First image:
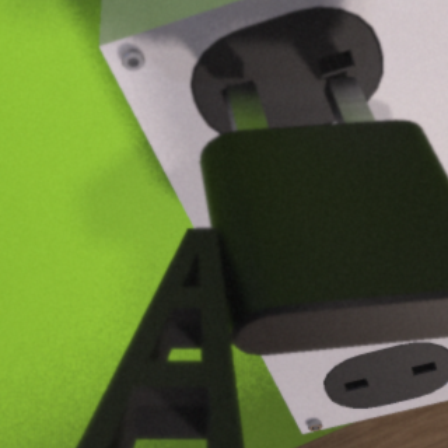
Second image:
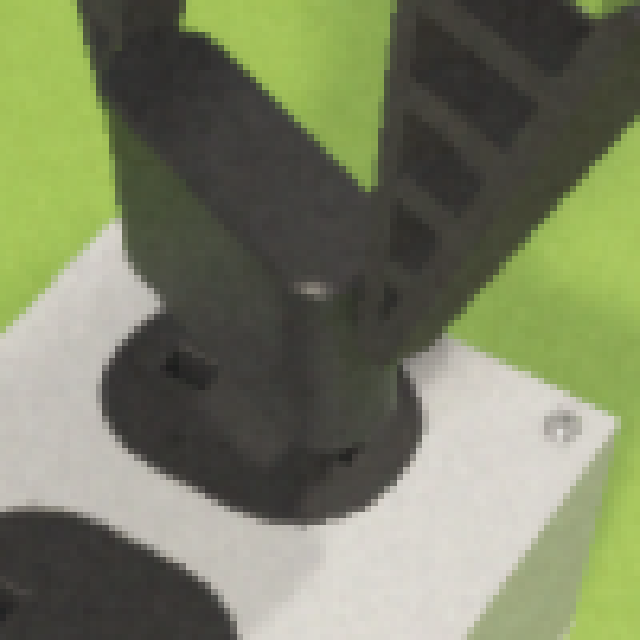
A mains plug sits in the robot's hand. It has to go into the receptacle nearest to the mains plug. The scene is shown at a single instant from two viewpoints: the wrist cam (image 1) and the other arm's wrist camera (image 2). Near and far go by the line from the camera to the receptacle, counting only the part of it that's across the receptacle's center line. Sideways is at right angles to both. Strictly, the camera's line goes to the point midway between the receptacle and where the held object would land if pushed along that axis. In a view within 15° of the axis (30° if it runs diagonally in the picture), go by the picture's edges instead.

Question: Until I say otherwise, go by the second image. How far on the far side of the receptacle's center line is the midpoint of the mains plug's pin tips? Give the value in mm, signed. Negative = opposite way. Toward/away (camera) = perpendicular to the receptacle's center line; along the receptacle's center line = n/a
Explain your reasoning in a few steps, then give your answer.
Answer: The second image: tip at (261, 395), receptacle at (262, 403)
The first image: tip at (289, 85), receptacle at (287, 79)
Let g be the gap along the axis, d the offset away from the second image's camera, and s the offset to the right in the second image
s ≈ -0.1 mm
In the second image it looks 1.0 mm out along the axis: 0.64 g + 0.76 d = 1.0
In the first image it looks 1.5 mm out along the axis: 0.67 g - 0.64 d - 0.37 s = 1.5
Solving: g = 1.9 mm, d = -0.3 mm
Answer: -0.3
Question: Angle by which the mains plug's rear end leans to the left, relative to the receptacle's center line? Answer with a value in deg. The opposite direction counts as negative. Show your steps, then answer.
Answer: Tip at (261, 395)
30 mm back along its center line: (252, 255)
If it were straight, that would be at (270, 233)
The difference has a component of 17.2 px to the left
At about 8.4 px/mm, that's 17.2 / 8.4 = 2.0 mm
Its rear end leans asin(2.0 / 30) = 4° that way, so its tip points to the right
Answer: 4
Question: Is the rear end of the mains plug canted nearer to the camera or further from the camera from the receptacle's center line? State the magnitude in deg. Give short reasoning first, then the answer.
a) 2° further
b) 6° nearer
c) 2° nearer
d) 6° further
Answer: If it were straight, the mains plug would be seen about 40° from end-on
It's seen about 34° from end-on
Its rear end leans 40 - 34 = 6° nearer to the camera, so its tip points further from the camera
Answer: b
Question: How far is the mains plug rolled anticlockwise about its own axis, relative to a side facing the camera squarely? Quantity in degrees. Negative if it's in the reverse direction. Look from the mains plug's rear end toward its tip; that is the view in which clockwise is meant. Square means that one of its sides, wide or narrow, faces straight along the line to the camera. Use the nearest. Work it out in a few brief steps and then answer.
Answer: Across its tip, its midline runs from (249, 403) to (273, 387)
Square to the camera, that would run from (246, 396) to (276, 394)
So it's rolled about 34° anticlockwise
Answer: 34
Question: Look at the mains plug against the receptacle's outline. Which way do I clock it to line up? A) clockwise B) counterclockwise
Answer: B
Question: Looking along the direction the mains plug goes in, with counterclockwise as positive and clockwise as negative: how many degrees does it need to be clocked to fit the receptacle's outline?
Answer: 21°
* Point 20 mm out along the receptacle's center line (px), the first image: (310, 146)
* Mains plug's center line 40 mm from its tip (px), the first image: (352, 266)
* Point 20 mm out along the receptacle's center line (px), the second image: (268, 298)
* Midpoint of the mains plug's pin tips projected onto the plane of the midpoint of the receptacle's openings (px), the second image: (260, 404)
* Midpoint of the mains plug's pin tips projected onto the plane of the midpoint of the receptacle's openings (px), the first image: (287, 80)
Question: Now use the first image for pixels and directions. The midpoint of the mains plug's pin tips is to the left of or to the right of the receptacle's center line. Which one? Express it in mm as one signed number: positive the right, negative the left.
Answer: 0.0
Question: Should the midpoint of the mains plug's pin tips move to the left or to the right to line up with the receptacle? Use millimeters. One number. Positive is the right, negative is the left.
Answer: 0.0
